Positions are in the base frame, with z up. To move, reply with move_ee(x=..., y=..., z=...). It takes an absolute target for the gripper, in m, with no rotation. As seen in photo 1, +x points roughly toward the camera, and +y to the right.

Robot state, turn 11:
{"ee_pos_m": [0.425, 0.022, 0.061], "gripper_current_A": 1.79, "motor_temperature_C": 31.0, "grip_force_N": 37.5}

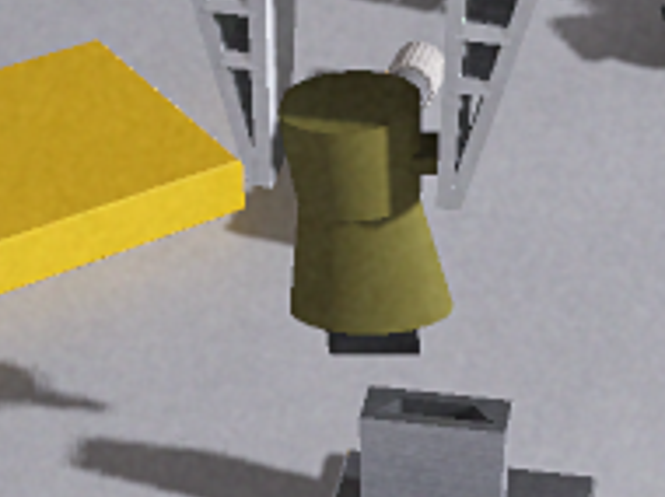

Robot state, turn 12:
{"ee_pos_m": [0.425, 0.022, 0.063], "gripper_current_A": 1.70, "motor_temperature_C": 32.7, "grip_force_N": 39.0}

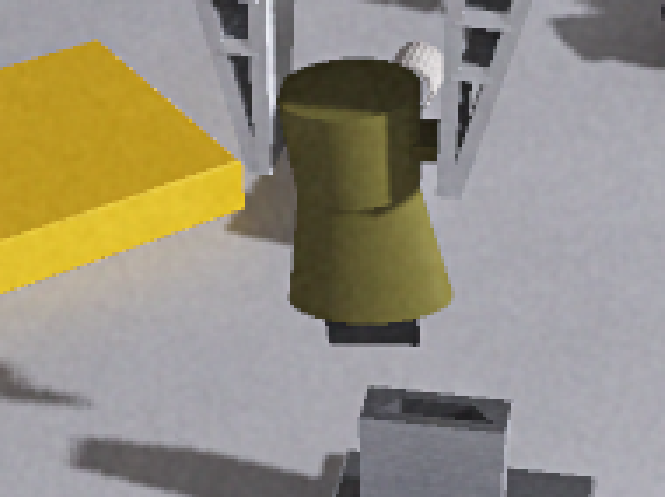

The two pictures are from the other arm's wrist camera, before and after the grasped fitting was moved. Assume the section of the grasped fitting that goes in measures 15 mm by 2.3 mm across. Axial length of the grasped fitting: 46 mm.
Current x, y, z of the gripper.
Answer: [0.425, 0.022, 0.063]
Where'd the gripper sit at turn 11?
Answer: [0.425, 0.022, 0.061]
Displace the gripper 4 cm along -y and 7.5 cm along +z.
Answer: move_ee(x=0.425, y=-0.018, z=0.138)
